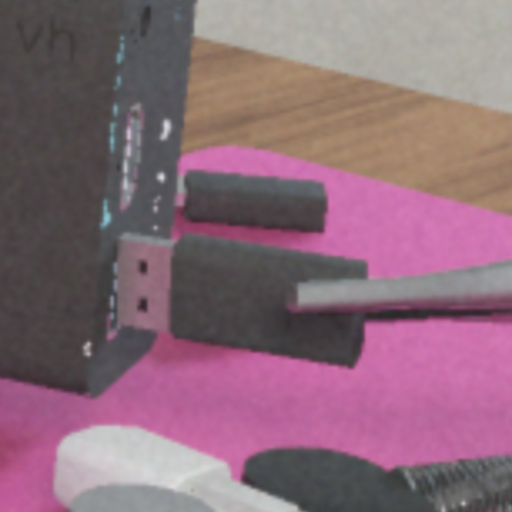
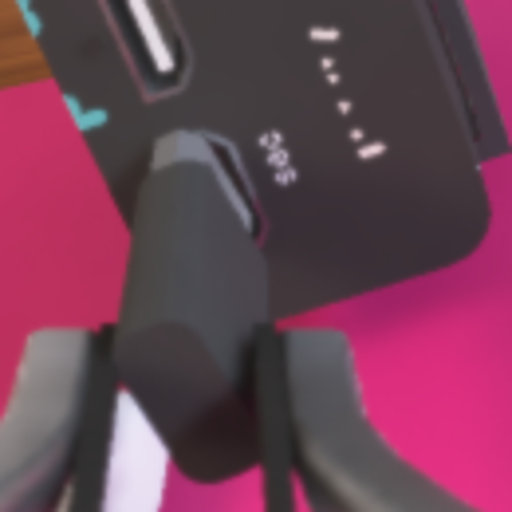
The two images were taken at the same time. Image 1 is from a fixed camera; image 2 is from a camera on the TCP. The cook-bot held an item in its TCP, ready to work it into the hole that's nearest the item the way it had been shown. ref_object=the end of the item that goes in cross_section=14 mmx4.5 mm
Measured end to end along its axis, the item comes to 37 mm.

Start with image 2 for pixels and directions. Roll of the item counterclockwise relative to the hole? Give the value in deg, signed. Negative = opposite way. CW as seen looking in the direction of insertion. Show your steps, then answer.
Across its tip, its midline runs from [189, 192] to [227, 175]
Matched to the hole, that would run from [187, 190] to [228, 177]
So it's rolled about 7° counterclockwise
Answer: 7

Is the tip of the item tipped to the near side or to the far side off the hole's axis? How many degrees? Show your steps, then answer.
Tip at [208, 184]
30 mm back along its center line: [193, 354]
If it were straight, that would be at [201, 364]
The difference has a component of 9.5 px to the near side
At about 9.64 px/mm, that's 9.5 / 9.64 = 1.0 mm
Its rear end leans asin(1.0 / 30) = 2° that way, so its tip points to the far side
Answer: Far side, 2 deg

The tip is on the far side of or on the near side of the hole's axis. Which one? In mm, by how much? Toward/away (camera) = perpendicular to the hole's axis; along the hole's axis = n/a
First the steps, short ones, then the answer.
Image 2: tip at [208, 184], hole at [222, 195]
Image 1: tip at [121, 275], hole at [118, 286]
Let g be the gap along the axis, d the offset away from image 2's camera, and s the offset to the right in image 2
s ≈ -1.5 mm
In image 2 it looks -1.1 mm out along the axis: 0.52 g + 0.86 d + 0.01 s = -1.1
In image 1 it looks 0.0 mm out along the axis: 0.96 g - 0.02 d + 0.28 s = 0.0
Solving: g = 0.4 mm, d = -1.5 mm
Answer: Near side, 1.5 mm
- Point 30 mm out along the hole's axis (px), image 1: [310, 324]
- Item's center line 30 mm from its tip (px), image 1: [313, 307]
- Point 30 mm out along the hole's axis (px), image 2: [218, 376]
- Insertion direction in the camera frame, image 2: [0.02, -0.39, 0.92]
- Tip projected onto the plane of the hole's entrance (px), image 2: [208, 182]
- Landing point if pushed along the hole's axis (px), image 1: [118, 275]

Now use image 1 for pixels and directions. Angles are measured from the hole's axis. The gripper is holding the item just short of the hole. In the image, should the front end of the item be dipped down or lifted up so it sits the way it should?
up

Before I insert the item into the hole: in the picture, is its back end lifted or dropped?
Lifted
